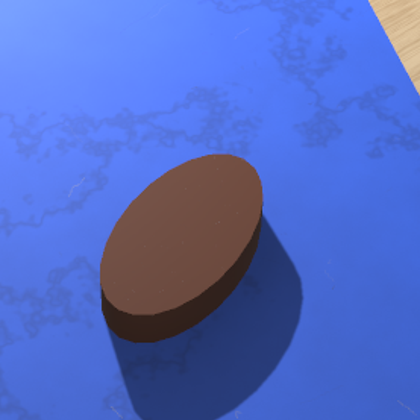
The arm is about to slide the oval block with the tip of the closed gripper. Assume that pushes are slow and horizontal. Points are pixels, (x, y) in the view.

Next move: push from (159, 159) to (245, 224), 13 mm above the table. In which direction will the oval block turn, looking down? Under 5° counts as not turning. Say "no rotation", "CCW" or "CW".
CW
